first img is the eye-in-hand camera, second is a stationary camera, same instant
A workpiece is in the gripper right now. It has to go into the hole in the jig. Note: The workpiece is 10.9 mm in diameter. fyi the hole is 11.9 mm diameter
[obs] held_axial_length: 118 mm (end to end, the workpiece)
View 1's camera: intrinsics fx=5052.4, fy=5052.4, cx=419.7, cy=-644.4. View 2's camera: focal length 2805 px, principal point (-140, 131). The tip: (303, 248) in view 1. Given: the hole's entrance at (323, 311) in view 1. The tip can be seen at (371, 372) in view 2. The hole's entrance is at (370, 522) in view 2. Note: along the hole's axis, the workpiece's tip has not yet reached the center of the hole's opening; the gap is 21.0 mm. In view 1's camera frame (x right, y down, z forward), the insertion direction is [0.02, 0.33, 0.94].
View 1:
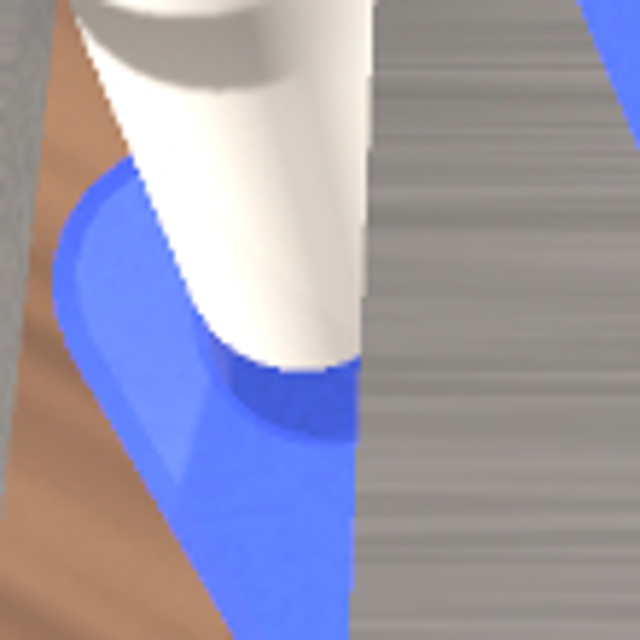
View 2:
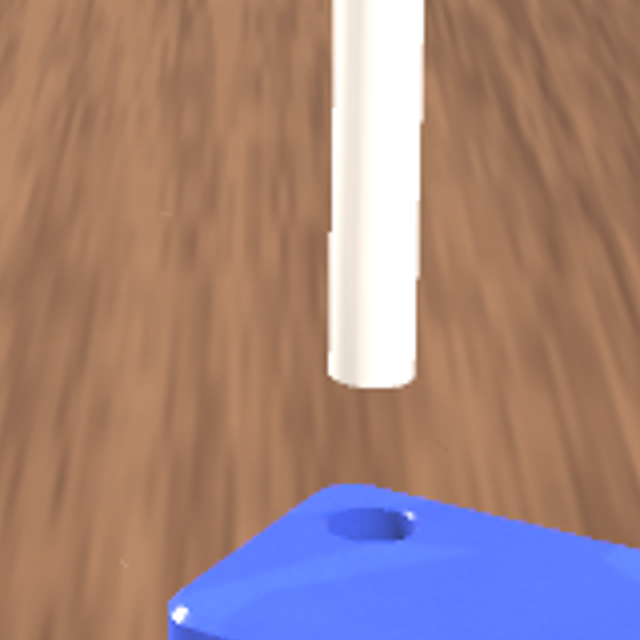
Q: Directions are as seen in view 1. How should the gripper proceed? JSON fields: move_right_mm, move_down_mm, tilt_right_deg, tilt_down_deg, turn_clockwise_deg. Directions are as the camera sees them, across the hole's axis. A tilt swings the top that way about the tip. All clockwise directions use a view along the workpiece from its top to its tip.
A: {"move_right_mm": 0.1, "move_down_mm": -0.3, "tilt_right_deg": 0, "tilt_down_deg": 0, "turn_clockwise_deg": 0}
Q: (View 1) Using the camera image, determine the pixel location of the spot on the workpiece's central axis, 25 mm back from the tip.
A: (277, 149)
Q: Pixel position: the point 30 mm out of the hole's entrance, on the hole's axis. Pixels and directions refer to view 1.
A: (298, 209)
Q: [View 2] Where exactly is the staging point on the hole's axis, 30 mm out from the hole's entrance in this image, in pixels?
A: (375, 307)
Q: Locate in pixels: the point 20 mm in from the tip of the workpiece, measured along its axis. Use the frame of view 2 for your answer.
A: (374, 225)
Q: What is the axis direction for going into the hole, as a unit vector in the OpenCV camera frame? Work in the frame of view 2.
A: [0.03, 0.96, 0.28]
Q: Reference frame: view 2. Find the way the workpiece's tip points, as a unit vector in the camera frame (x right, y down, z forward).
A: [0.03, 0.96, 0.28]
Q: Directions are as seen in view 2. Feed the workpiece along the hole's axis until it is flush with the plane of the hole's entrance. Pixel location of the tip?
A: (368, 522)
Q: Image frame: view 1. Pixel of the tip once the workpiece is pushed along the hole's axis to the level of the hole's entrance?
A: (321, 317)
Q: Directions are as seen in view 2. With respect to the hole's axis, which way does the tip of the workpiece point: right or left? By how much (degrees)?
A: 0 deg
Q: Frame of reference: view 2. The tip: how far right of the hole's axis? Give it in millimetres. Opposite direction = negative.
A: 0
